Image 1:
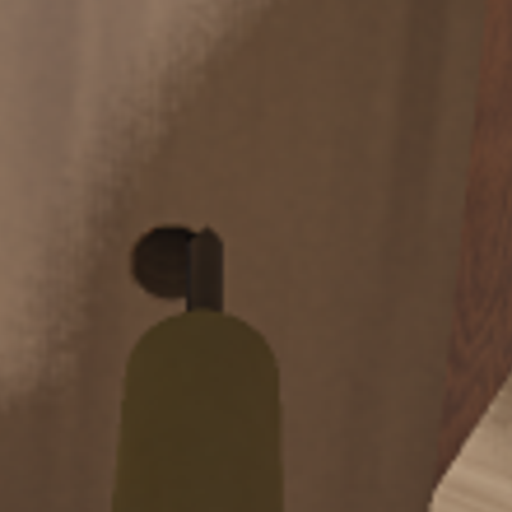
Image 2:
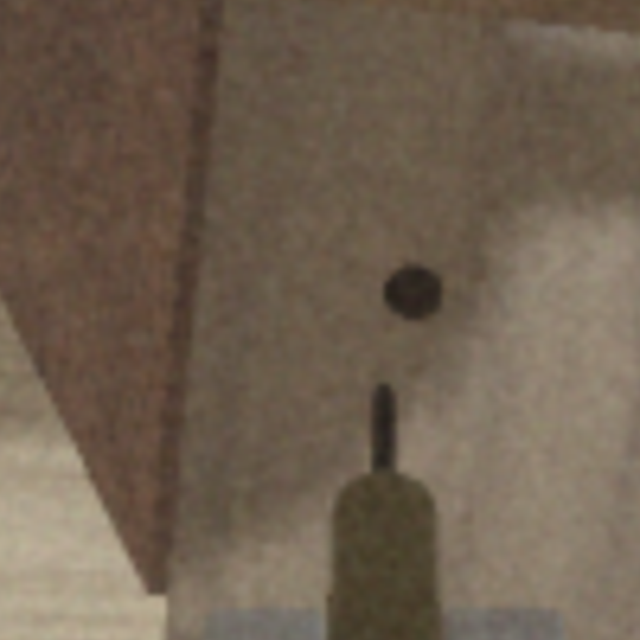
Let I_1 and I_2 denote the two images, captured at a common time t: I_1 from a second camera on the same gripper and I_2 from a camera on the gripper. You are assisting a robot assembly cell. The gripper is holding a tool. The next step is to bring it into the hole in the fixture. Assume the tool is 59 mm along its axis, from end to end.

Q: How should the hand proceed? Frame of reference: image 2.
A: Shift the tool 2.3 mm right and 4.3 mm to the near side. Then slide it straight in.
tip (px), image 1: x=207, y=228
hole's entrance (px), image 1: x=172, y=264
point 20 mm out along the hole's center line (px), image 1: x=161, y=424
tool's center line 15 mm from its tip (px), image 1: x=203, y=345
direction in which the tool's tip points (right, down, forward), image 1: [-0.07, -0.32, 0.94]
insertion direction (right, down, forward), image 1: [-0.07, -0.32, 0.94]
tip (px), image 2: x=383, y=380
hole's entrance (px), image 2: x=413, y=294
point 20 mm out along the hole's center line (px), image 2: x=416, y=427
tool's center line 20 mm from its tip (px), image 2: x=383, y=525
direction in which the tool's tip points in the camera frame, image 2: [0.00, -0.42, 0.91]
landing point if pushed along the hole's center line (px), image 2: x=383, y=344
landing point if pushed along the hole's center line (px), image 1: x=208, y=191
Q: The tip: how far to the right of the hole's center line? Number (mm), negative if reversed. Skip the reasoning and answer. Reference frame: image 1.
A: +1.8
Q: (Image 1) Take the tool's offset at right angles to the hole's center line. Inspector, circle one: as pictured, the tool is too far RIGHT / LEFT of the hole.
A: Right
